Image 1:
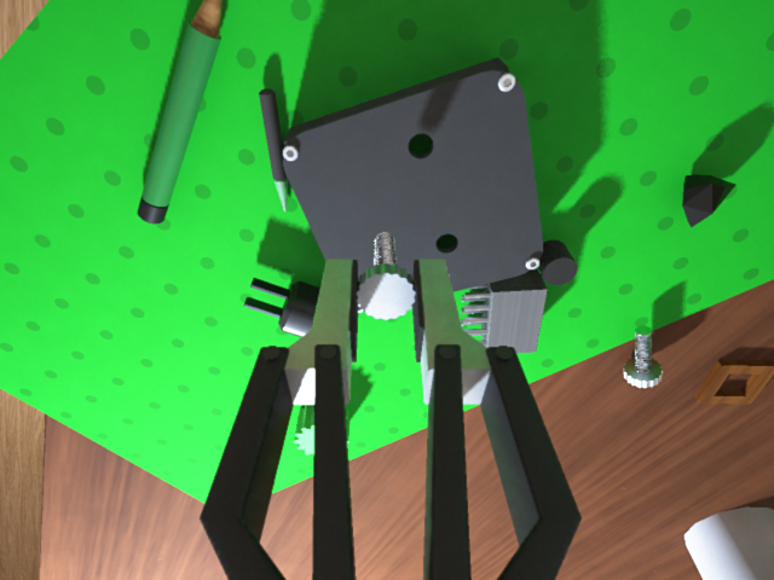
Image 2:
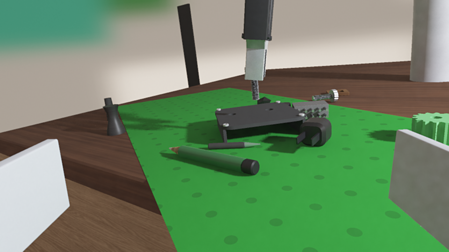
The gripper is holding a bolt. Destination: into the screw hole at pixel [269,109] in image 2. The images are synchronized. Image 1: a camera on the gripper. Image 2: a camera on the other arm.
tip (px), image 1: [384, 240]
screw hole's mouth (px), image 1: [446, 243]
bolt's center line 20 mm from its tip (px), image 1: [385, 270]
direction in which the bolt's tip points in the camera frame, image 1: [0.00, -0.61, 0.79]
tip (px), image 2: [255, 99]
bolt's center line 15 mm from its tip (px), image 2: [254, 85]
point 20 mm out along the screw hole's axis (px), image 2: [268, 92]
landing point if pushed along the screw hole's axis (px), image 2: [257, 115]
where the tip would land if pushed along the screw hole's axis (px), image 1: [384, 218]

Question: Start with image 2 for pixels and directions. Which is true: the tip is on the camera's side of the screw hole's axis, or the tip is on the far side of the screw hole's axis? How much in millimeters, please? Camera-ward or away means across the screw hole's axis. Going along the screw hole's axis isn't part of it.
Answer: 26 mm to the camera's side

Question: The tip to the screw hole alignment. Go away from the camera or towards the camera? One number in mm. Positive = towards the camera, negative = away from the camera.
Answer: -26

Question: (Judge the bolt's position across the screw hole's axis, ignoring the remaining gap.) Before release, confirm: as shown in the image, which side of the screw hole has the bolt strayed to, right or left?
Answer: Left

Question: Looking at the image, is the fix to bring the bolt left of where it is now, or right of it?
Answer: The fix is to bring it right.
